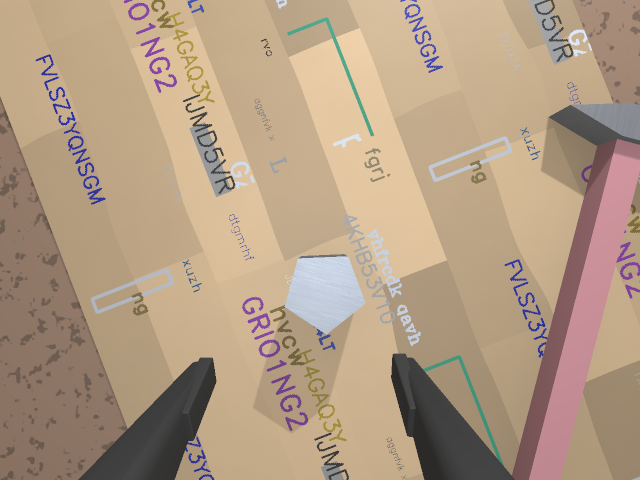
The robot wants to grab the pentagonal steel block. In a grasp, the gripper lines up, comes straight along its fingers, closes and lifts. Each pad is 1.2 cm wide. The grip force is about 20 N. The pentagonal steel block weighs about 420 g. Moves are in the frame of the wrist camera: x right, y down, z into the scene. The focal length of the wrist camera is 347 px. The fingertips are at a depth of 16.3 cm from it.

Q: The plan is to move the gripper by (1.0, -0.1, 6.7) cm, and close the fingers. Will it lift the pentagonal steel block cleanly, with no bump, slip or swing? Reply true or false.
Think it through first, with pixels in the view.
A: Open fingertips: (261, 329) and (386, 327)
Their height above the table: 1.0 cm
Way in: clear.
The fingers overlap it by 0.7 cm from their tips.
They only catch its edge, so the first finger pushes it aside.
Answer: false
